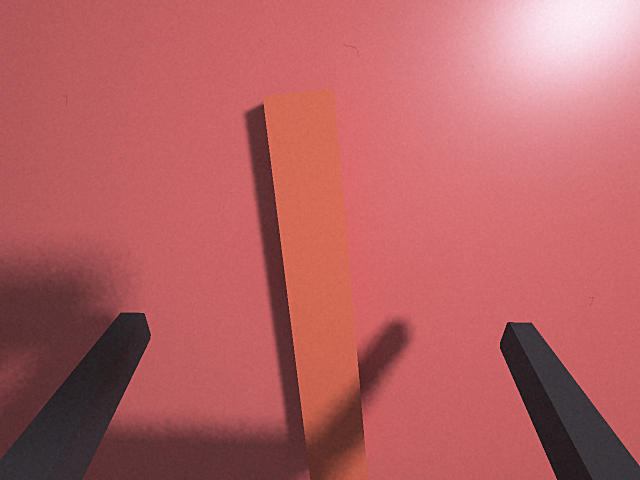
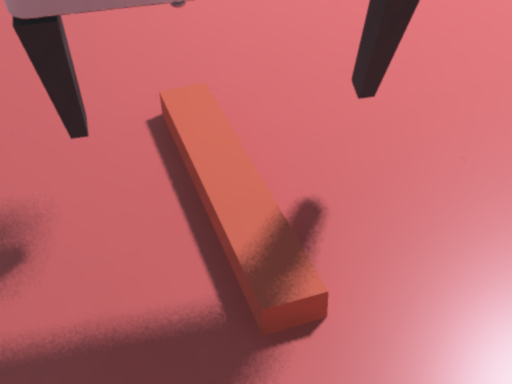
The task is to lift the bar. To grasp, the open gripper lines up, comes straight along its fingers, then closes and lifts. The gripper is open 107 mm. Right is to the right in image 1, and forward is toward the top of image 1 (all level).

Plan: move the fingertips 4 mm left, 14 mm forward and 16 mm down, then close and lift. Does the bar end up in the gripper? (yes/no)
no

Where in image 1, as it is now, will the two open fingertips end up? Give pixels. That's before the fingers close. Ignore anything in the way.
[151, 265] and [473, 272]

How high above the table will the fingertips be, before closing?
25 mm

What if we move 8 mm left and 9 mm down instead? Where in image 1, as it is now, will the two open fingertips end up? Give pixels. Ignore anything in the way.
[134, 312] and [466, 320]

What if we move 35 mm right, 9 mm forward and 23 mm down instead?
[273, 272] and [581, 280]

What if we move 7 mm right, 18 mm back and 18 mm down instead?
[194, 348] and [498, 356]
